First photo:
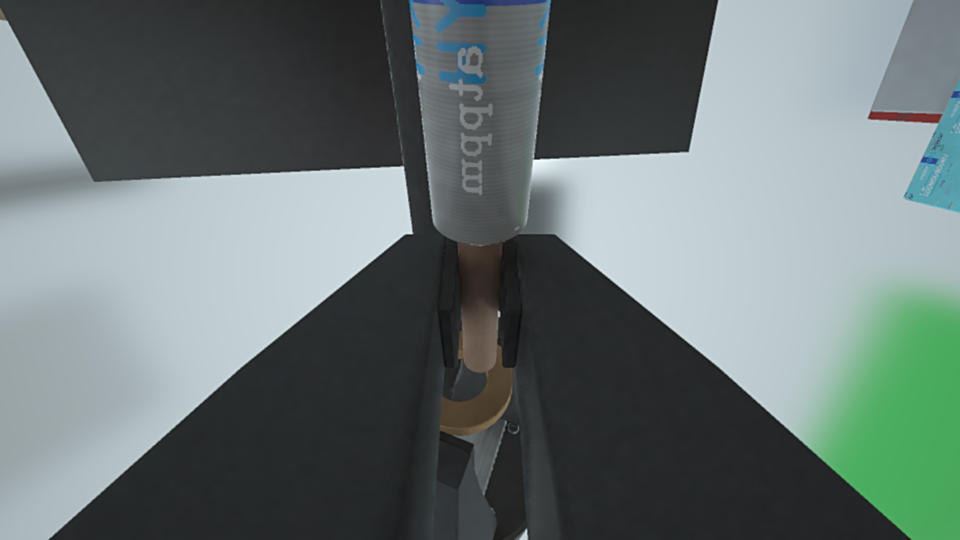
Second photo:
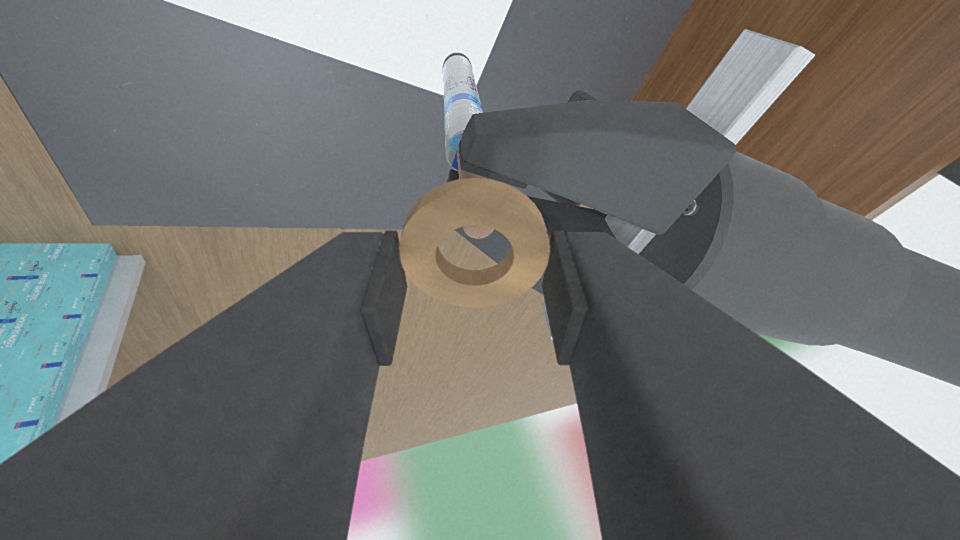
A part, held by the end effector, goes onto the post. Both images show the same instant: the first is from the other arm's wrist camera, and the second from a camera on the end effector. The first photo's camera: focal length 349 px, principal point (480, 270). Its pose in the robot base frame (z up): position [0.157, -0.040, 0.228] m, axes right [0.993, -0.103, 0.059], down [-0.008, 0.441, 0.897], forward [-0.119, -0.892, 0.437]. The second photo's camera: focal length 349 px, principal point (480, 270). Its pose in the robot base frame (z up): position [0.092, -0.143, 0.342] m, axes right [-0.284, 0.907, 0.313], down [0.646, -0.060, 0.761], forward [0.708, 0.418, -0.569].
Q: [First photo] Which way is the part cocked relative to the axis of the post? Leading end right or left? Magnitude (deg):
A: 0°

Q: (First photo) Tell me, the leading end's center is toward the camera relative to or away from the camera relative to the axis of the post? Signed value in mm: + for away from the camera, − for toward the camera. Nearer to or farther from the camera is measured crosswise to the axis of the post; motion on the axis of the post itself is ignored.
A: 4.5

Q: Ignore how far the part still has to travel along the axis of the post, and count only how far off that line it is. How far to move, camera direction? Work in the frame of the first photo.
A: 4.5 mm toward the camera.

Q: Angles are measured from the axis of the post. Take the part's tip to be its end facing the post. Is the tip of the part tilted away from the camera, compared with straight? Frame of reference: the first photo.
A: No

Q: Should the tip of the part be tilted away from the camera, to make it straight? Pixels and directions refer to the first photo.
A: Yes
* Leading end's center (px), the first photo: (460, 374)
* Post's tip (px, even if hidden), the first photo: (480, 359)
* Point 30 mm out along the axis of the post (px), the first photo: (480, 417)
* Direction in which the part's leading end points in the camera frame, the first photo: [0.00, -0.69, -0.72]
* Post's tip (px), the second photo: (479, 227)
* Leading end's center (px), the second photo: (474, 242)
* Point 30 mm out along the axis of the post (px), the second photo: (492, 325)
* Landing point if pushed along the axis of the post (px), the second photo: (470, 205)
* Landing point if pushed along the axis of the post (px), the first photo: (458, 345)
